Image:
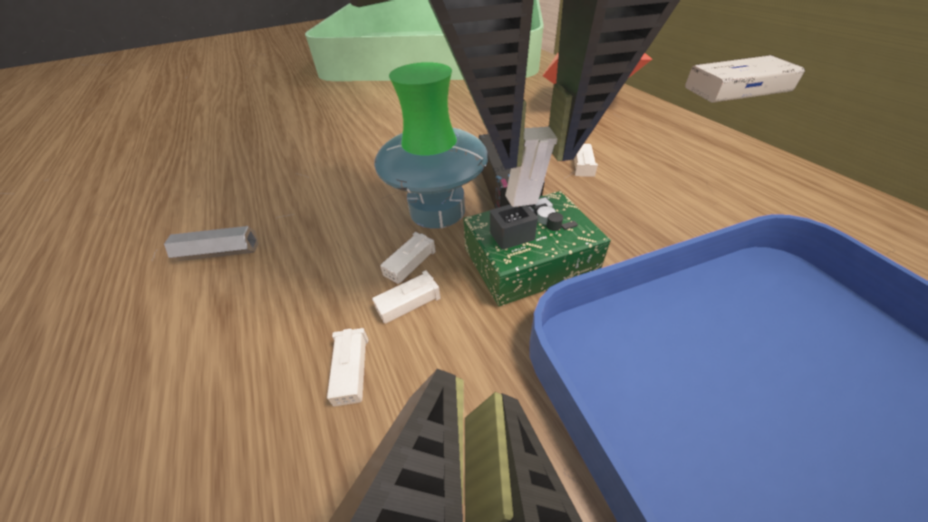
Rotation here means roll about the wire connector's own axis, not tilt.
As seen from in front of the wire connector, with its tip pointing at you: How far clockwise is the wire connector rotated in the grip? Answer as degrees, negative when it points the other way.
6
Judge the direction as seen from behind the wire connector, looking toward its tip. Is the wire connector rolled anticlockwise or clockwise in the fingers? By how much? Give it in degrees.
6 degrees anticlockwise
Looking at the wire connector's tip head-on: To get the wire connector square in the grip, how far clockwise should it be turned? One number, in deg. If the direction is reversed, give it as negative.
-6
